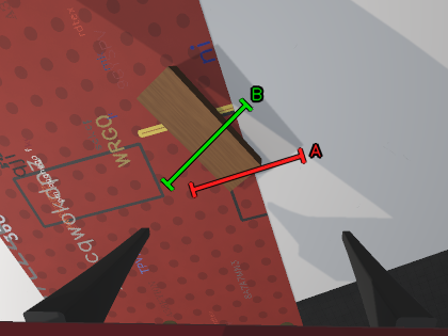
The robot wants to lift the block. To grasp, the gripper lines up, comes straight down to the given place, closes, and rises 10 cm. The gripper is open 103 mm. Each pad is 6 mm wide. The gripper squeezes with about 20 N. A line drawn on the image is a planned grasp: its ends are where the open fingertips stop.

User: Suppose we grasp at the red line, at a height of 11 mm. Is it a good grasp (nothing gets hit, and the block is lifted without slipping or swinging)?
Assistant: No.
